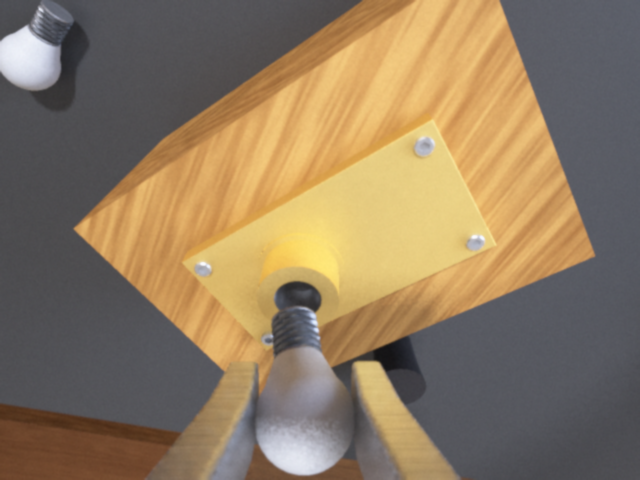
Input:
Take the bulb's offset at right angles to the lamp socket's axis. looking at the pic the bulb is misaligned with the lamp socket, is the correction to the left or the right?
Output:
to the right
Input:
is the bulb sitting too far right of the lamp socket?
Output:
no
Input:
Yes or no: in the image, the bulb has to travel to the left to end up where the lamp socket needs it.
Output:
No
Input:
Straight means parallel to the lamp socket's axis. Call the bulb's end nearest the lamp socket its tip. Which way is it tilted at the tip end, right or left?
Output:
left
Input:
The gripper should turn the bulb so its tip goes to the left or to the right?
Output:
So the tip goes to the right.
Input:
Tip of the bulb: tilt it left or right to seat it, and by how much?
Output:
Right by 10.7°
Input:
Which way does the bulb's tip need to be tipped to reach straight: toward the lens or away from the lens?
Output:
Away from the lens, by 12.9°.
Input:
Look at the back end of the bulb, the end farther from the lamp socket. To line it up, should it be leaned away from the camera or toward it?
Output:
Toward it
